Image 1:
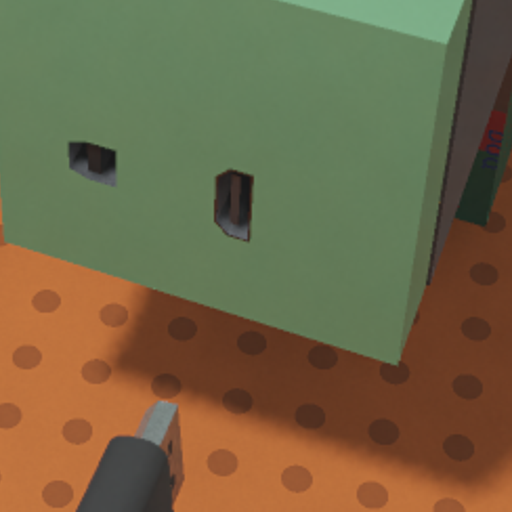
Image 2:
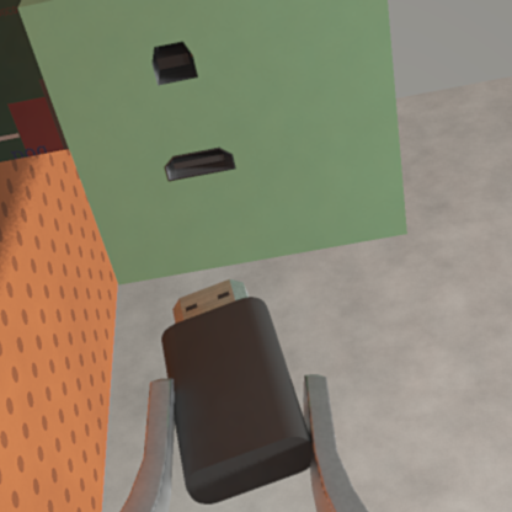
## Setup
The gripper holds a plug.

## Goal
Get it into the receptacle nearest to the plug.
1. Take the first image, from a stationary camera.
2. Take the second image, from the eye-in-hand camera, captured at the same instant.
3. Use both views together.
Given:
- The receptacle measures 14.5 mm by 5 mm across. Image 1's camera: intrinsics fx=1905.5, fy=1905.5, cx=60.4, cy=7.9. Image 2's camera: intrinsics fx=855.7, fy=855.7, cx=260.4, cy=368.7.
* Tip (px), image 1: (165, 437)
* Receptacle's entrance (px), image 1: (233, 204)
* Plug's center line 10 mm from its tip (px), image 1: (140, 493)
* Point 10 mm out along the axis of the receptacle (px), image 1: (210, 253)
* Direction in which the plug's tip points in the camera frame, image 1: [0.36, -0.54, 0.76]
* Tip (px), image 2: (208, 296)
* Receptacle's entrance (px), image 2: (199, 163)
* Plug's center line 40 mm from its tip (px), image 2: (246, 452)
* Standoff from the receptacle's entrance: 42.2 mm
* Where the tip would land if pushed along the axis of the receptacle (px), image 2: (209, 183)
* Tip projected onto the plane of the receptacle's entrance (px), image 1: (267, 209)
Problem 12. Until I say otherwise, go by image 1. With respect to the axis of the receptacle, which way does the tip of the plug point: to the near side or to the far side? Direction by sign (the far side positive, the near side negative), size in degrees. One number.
9
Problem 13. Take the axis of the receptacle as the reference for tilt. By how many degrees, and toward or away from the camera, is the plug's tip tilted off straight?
9 degrees, away from the camera.
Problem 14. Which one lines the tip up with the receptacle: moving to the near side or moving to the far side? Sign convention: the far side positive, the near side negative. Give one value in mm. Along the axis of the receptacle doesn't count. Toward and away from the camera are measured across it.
2.4
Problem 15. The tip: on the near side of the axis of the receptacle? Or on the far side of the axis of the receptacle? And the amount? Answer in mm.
Near side, 2.4 mm
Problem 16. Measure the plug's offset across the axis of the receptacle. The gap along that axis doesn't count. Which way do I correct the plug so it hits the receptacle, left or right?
left
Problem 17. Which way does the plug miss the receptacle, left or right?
right
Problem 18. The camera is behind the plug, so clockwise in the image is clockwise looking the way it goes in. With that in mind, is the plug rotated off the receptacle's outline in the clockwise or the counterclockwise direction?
It's rotated off in the counterclockwise direction.
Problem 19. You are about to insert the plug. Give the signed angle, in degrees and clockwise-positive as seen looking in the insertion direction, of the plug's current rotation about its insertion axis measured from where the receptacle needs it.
-7°
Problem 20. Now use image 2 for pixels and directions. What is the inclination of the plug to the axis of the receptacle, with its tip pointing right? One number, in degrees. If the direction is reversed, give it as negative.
-9
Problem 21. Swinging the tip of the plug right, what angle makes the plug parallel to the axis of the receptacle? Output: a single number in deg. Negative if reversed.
9
